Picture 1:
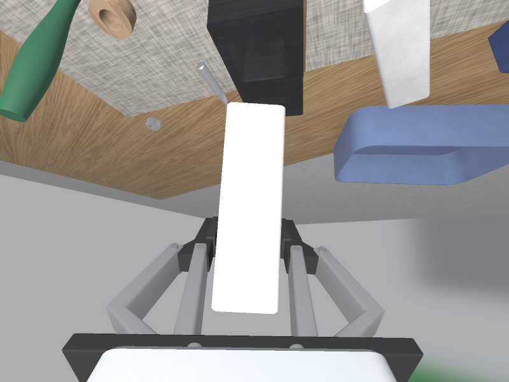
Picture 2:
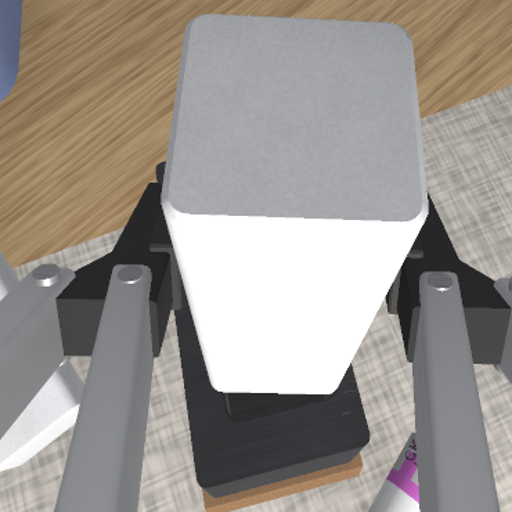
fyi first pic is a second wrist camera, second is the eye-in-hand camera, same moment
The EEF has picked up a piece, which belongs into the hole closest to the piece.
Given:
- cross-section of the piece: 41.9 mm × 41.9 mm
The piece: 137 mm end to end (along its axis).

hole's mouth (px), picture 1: (259, 62)
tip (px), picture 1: (255, 117)
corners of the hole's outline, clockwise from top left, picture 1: (226, 45), (282, 36), (286, 76), (241, 81)
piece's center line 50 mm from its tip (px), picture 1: (252, 179)
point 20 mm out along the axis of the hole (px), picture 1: (258, 84)
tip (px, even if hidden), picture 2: (276, 327)
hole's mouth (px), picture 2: (272, 352)
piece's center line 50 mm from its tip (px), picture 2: (281, 278)
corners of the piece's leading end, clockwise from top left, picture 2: (222, 268), (334, 271), (335, 391), (212, 388)
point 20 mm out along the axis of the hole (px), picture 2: (273, 339)
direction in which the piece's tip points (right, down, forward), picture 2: [-0.06, 0.55, 0.83]
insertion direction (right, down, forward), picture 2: [-0.04, 0.55, 0.83]
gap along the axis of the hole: 51.4 mm
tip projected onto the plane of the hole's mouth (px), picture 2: (275, 361)
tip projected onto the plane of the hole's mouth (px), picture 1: (257, 59)

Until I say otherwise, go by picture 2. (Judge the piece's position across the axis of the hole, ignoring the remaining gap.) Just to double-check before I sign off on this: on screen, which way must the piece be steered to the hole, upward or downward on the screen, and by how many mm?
Upward, 3.6 mm

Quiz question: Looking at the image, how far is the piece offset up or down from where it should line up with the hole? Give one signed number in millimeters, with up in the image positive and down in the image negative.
-3.6 mm

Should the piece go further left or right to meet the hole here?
left

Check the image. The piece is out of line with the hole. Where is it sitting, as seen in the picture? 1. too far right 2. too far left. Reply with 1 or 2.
1

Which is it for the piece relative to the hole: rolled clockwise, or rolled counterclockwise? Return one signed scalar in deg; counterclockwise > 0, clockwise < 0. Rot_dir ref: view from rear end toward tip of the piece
-14

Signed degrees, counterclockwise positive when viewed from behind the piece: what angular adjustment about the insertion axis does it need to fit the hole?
+14

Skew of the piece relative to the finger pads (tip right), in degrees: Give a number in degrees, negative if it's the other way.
-2

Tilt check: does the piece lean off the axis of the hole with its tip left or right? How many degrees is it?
left, 1°
